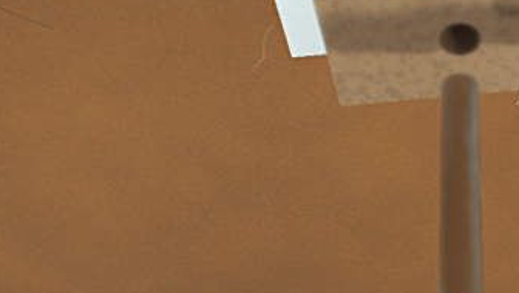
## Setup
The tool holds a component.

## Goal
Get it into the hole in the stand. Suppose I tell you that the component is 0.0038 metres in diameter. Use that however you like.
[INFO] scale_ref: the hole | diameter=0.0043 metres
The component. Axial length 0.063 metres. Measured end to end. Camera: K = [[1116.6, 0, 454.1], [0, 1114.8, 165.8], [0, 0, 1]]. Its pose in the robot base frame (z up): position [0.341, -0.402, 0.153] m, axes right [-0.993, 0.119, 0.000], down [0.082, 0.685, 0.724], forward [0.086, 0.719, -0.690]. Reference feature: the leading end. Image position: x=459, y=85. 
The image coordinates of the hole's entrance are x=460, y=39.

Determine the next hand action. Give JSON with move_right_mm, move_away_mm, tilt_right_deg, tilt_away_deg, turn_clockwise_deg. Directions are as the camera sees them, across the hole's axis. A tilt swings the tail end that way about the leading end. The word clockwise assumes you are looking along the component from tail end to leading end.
{"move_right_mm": 0.1, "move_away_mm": -0.2, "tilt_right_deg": 0, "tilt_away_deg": 0, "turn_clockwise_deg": 0}
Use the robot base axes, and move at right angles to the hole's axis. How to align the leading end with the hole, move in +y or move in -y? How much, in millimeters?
0 mm
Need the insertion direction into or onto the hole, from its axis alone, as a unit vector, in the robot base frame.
[0.00, 0.00, -1.00]
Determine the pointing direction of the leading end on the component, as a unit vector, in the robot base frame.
[0.00, 0.00, -1.00]
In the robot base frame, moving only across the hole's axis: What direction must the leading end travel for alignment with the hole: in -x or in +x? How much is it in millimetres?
0 mm
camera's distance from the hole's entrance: 11.5 cm
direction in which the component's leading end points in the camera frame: [0.00, -0.72, 0.69]
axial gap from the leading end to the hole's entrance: 7 mm
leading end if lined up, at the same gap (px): x=460, y=83
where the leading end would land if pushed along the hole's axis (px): x=459, y=41
